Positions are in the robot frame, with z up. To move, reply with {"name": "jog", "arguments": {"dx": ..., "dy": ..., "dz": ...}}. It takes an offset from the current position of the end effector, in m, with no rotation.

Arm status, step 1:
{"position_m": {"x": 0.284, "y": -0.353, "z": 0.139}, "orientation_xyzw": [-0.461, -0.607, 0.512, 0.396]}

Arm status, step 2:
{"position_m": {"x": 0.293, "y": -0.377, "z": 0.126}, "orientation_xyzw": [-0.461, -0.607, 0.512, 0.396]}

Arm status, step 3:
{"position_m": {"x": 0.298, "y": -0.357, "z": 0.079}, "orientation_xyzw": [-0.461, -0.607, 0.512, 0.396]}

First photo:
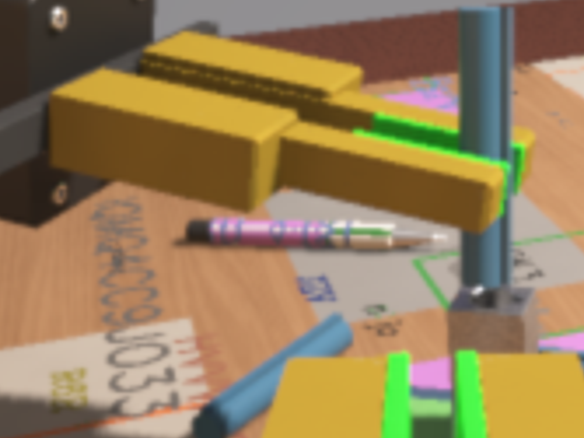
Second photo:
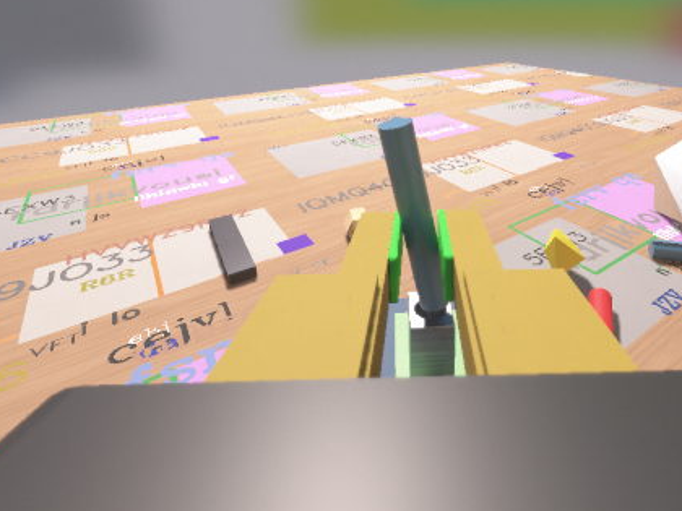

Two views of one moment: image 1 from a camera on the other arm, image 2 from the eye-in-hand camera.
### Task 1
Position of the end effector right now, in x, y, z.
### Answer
{"x": 0.298, "y": -0.357, "z": 0.079}
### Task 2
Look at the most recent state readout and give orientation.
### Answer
[-0.461, -0.607, 0.512, 0.396]
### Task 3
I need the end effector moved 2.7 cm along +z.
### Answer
{"name": "jog", "arguments": {"dx": 0.000, "dy": 0.000, "dz": 0.027}}
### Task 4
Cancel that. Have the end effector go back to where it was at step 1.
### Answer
{"name": "jog", "arguments": {"dx": -0.014, "dy": 0.004, "dz": 0.060}}
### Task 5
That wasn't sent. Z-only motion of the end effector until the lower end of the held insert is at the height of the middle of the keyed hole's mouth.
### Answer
{"name": "jog", "arguments": {"dx": 0.000, "dy": 0.000, "dz": -0.004}}
